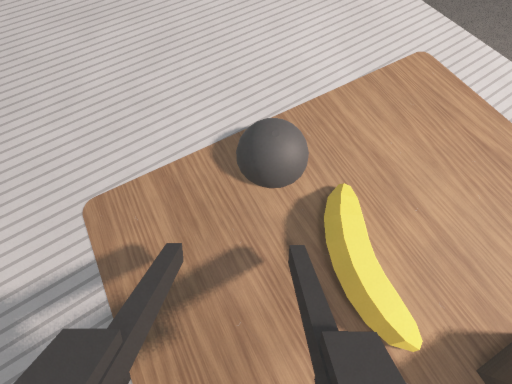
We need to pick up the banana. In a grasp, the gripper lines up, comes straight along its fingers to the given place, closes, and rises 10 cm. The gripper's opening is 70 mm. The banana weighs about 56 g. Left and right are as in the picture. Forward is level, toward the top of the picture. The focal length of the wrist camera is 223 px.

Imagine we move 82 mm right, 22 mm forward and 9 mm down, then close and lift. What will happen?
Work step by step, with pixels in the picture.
Open fingertips: (301, 222) and (394, 224)
Their height above the table: 13 mm
Way in: clear.
The fingers overlap it by 24 mm from their tips.
Width at the pads: 30 mm
Once gripped, the pads press on it head-on.
Weight: about 56 g
Center of mass: (360, 261)
The pads can hold that.
Answer: It's held firmly, and lifts cleanly.

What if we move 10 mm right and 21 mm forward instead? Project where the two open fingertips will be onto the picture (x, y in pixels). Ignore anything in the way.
(201, 220) and (301, 222)

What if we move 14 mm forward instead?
(185, 230) and (287, 232)

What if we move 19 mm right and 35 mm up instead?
(201, 243) and (335, 246)

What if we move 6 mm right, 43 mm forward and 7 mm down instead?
(200, 194) and (292, 195)

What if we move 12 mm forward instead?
(185, 234) and (287, 235)
